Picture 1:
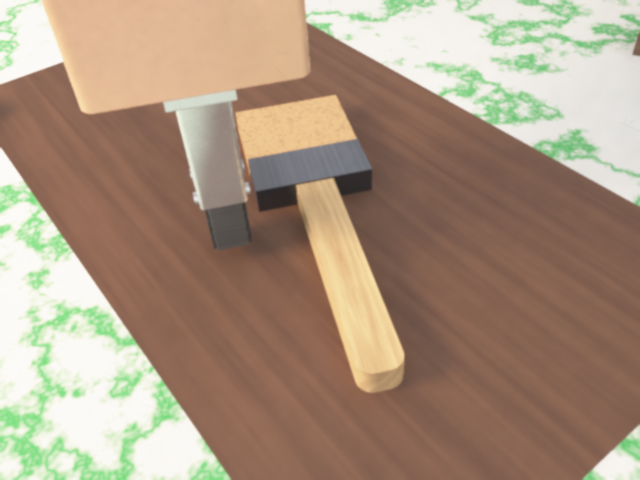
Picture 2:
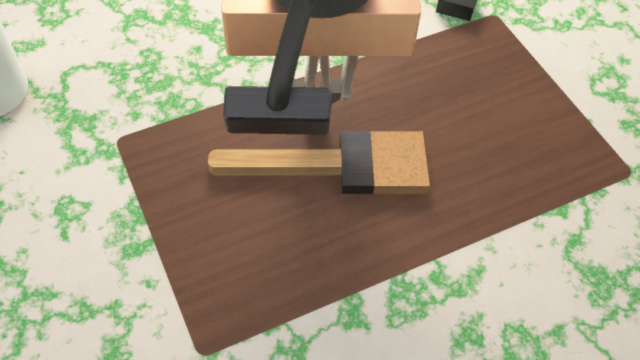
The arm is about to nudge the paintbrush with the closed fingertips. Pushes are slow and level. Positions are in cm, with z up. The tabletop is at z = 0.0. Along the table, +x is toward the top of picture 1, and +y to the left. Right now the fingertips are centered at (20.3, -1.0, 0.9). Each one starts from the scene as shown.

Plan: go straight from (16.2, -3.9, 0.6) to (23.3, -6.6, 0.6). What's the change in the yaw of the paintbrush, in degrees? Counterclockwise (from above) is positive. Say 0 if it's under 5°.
31

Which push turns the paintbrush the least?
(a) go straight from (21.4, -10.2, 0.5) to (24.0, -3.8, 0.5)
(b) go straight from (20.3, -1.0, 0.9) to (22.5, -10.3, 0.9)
(a)

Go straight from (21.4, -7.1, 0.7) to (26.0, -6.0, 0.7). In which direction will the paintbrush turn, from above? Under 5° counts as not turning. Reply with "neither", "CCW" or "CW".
CCW

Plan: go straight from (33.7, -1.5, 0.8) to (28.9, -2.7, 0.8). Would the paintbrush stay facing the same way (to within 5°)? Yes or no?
Yes

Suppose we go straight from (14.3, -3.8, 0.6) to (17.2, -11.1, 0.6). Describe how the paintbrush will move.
It slides, and turns counterclockwise by about 35° (seen from above).

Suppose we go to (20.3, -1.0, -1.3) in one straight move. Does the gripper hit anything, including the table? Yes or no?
Yes

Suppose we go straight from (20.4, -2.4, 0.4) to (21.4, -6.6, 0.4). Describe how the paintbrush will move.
It slides, and turns counterclockwise by about 25° (seen from above).

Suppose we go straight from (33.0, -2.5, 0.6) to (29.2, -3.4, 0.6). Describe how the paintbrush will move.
It slides along with almost no turn.
